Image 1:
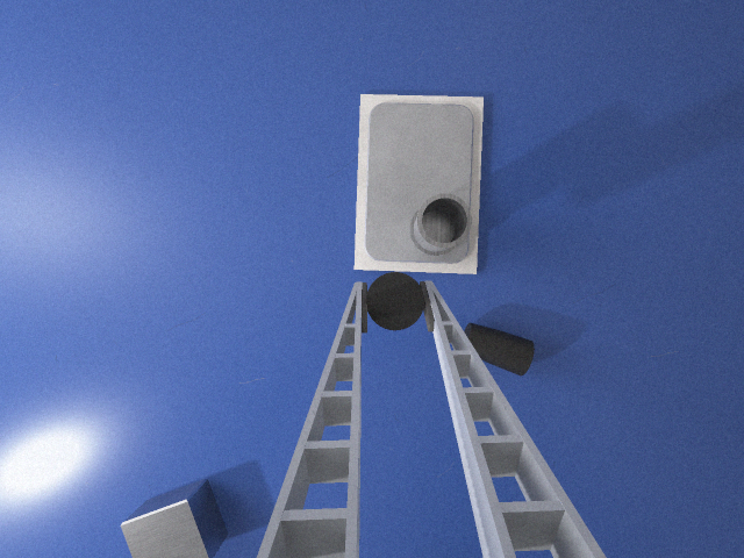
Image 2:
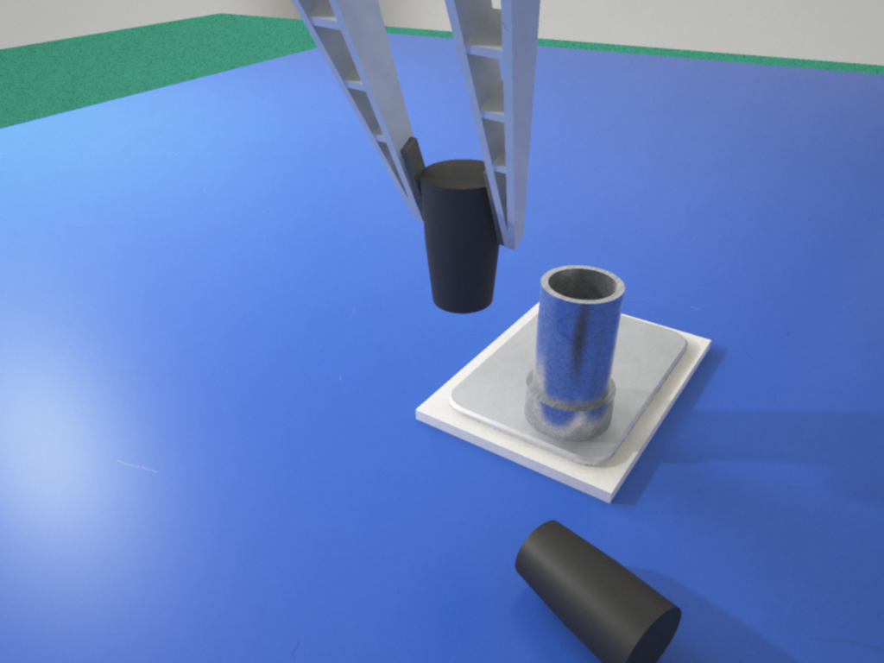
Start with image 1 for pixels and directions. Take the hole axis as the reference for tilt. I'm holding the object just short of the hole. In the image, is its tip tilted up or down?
Up
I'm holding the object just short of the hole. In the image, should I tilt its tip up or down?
Down
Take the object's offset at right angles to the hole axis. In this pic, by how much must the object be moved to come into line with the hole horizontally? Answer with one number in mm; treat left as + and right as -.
-21.4 mm
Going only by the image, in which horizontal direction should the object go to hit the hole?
Rightward
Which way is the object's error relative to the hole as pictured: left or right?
Left
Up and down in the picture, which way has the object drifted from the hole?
Down
